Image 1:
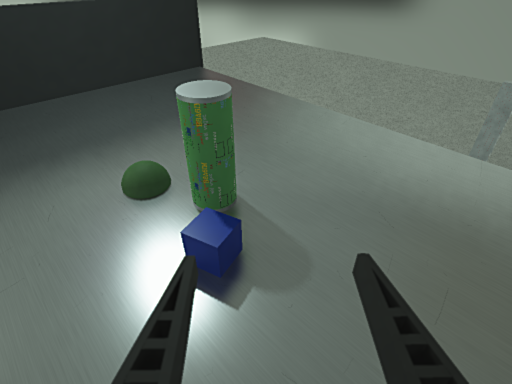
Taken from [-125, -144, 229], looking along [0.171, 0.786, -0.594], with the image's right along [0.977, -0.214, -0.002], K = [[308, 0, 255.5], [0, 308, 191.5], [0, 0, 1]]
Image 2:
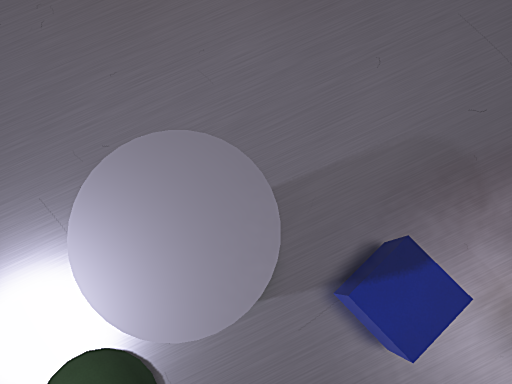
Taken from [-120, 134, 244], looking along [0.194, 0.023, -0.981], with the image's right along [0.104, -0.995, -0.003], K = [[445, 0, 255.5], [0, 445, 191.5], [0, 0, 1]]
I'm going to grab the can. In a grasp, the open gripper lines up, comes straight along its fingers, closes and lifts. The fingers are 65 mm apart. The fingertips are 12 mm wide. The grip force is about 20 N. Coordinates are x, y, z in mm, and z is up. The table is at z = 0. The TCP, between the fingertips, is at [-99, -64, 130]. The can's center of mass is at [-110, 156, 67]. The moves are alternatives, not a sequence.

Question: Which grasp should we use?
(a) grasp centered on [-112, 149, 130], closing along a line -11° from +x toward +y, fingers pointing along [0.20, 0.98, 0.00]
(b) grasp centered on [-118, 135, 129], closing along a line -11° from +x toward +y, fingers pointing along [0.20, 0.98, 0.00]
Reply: (a)

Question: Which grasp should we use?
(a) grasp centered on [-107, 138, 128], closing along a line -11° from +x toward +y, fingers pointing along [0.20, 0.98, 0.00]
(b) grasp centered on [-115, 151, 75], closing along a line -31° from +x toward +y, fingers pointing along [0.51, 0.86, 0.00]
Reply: (b)

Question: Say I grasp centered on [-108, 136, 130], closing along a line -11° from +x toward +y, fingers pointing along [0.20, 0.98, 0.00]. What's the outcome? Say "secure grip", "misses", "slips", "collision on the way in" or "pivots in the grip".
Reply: slips
